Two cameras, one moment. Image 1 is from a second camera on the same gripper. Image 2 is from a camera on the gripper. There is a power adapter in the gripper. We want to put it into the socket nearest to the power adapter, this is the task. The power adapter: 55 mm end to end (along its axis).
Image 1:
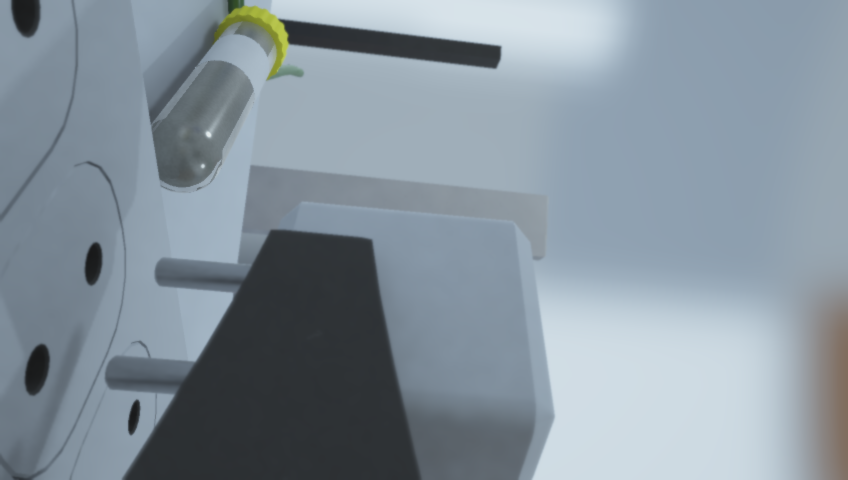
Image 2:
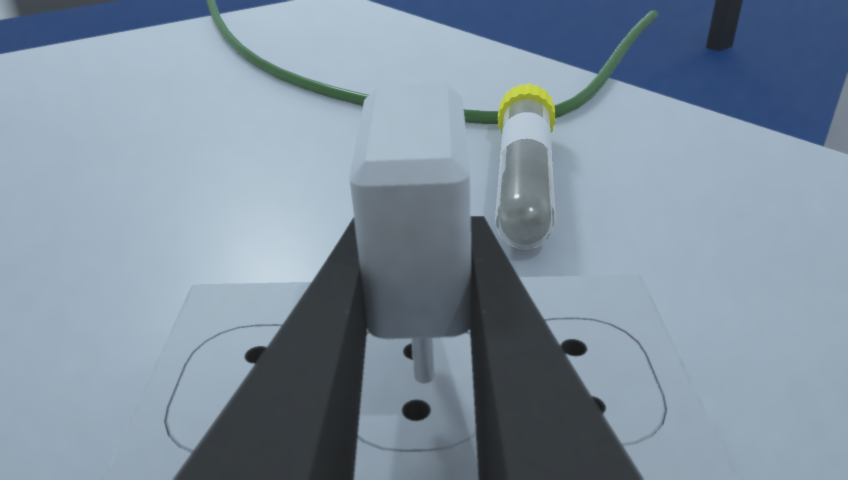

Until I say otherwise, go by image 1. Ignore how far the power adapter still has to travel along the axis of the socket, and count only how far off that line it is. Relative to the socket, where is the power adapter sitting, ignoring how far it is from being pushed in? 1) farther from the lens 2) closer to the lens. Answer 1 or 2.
1
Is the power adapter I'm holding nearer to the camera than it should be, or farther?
It's farther than it should be.
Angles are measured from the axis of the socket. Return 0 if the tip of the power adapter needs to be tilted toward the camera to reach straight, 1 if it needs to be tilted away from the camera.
0
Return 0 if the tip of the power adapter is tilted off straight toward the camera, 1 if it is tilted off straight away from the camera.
1
